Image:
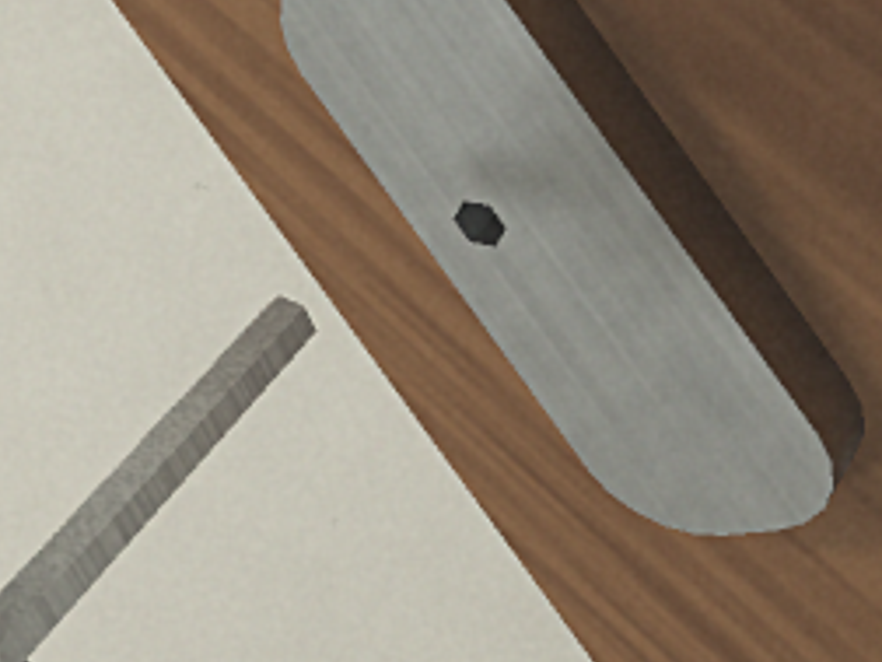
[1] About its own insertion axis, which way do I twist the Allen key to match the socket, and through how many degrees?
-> Counterclockwise, through 16 degrees.

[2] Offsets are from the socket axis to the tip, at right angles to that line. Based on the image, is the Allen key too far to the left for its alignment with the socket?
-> Yes

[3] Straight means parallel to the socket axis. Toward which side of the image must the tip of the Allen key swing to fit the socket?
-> Right

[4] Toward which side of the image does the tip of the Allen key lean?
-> Left
